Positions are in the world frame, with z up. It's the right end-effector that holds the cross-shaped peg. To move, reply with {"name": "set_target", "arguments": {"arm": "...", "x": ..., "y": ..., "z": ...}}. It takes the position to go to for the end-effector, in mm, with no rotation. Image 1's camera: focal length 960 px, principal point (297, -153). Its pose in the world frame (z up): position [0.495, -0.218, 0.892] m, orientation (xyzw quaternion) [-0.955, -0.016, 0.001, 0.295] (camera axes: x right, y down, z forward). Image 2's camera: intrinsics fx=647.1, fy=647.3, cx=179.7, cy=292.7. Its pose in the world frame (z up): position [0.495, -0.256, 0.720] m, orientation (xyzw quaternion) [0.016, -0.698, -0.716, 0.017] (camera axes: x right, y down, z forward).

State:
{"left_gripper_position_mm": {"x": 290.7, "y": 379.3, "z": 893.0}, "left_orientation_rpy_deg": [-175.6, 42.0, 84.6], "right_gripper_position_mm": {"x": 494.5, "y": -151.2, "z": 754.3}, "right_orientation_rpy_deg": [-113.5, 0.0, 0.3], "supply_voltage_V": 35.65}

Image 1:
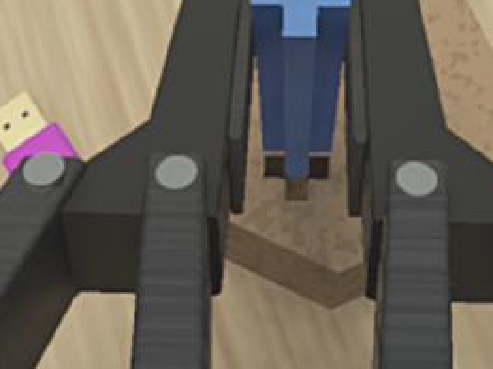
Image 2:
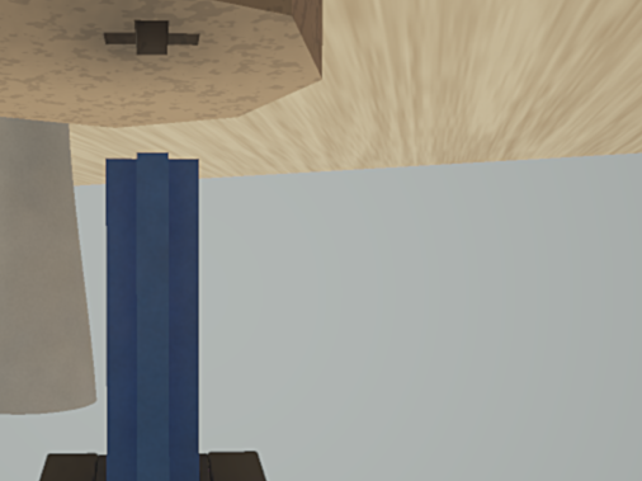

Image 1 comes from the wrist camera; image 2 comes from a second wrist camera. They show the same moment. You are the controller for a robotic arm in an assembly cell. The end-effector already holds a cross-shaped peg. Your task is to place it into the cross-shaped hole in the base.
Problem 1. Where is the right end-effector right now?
{"x": 494.5, "y": -151.2, "z": 754.3}

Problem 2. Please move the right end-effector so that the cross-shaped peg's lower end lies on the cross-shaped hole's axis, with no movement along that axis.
{"name": "set_target", "arguments": {"arm": "right", "x": 494.6, "y": -151.2, "z": 754.3}}

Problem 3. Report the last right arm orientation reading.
[-113.5, 0.0, 0.3]
